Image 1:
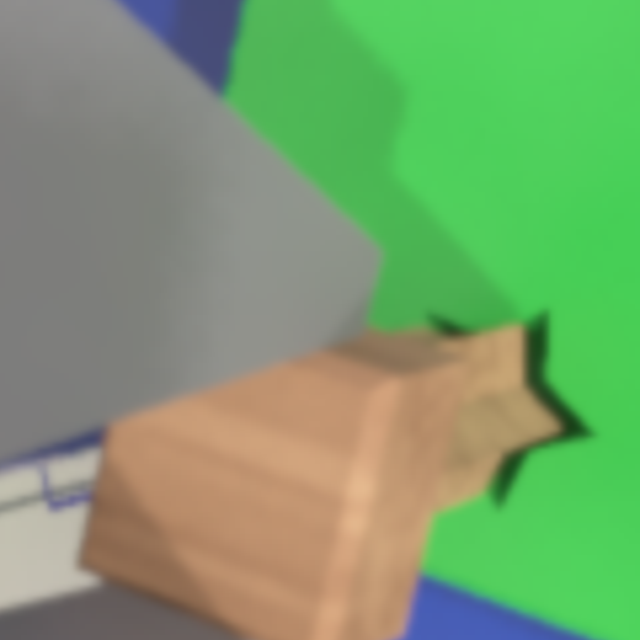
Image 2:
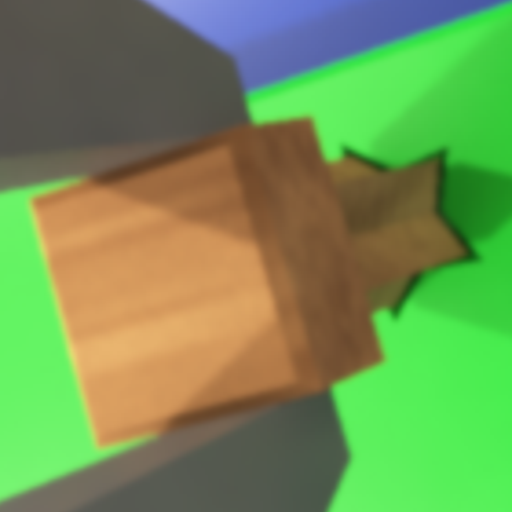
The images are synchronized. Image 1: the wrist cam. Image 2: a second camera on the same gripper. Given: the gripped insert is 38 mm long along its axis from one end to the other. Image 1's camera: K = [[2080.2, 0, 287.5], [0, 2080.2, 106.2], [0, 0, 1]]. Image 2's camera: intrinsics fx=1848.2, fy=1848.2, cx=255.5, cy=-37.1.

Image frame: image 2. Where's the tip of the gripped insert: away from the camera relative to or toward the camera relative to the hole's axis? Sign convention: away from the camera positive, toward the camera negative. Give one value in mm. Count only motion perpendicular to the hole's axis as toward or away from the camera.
-0.6
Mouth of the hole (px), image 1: [492, 400]
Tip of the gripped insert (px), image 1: [476, 400]
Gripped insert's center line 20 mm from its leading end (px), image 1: [360, 436]
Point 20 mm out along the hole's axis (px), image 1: [379, 436]
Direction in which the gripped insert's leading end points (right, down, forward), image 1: [0.45, 0.01, 0.89]
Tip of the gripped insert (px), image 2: [393, 224]
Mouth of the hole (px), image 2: [394, 224]
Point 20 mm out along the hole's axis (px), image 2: [289, 255]
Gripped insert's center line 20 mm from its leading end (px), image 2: [287, 255]
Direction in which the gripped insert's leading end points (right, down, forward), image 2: [0.45, 0.01, 0.89]
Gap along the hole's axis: 1.5 mm
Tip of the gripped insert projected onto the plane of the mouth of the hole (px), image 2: [400, 222]
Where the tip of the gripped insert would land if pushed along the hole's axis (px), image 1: [484, 398]
